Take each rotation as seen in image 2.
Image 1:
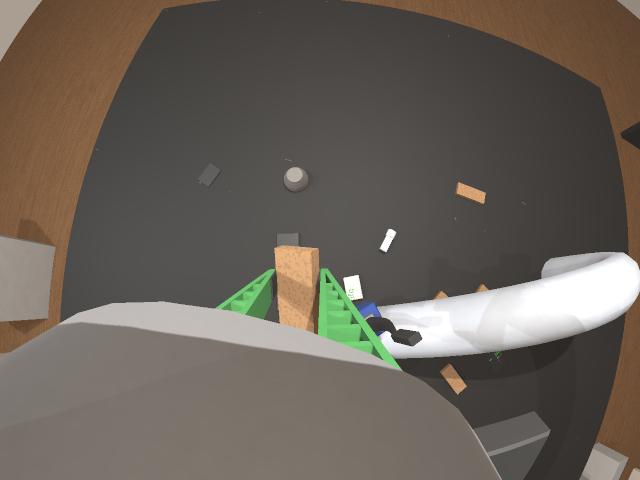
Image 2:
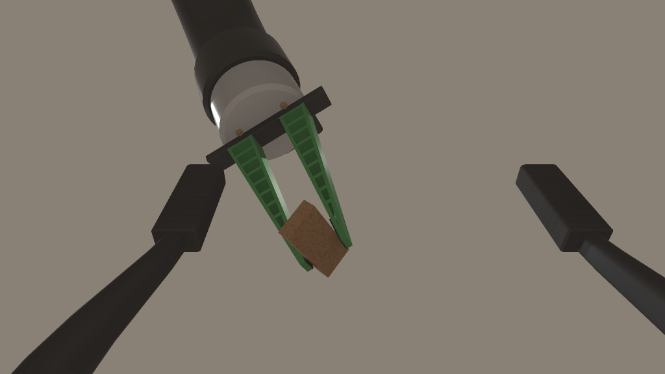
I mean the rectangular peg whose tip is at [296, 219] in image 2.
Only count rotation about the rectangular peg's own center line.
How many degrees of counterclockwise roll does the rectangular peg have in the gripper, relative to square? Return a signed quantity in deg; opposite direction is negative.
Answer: 27
